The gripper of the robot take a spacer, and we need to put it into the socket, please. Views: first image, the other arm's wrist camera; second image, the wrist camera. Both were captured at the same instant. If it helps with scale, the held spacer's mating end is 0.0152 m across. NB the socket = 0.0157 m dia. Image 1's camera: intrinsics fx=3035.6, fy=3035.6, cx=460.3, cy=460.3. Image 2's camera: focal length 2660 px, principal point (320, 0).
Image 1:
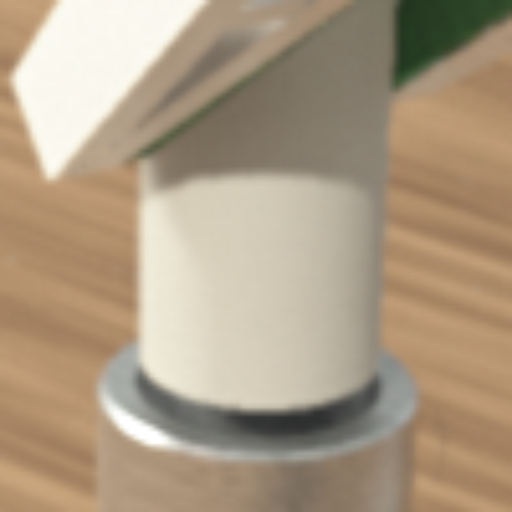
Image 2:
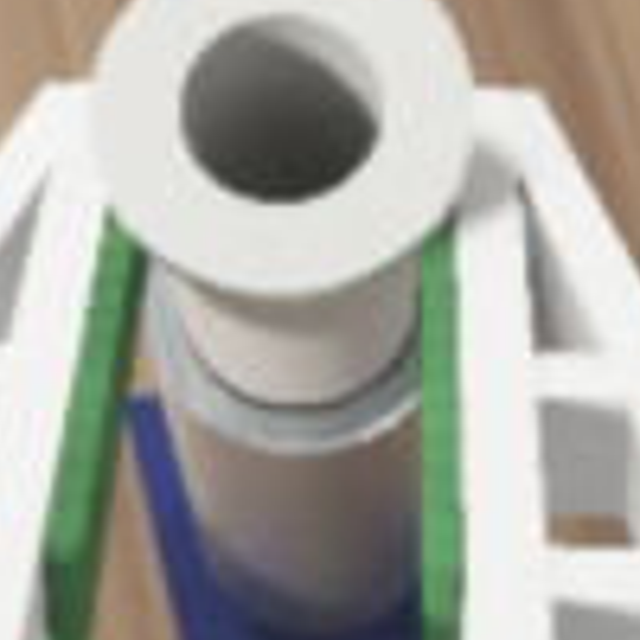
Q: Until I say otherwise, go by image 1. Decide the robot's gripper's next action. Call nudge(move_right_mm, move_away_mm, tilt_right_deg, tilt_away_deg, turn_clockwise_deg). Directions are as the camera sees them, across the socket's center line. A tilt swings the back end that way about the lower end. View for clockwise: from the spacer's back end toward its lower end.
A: nudge(0.0, 0.1, 0, 0, 0)
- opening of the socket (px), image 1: (259, 382)
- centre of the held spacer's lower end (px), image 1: (260, 355)
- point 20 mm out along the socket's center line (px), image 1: (267, 86)
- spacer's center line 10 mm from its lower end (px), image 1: (263, 209)
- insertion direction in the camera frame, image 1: [-0.05, 0.89, 0.46]
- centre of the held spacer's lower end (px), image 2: (298, 288)
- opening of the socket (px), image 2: (300, 296)
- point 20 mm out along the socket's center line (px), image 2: (291, 189)
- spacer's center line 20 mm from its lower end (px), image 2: (288, 179)
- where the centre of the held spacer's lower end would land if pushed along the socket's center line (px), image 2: (299, 297)
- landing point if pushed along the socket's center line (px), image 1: (259, 382)
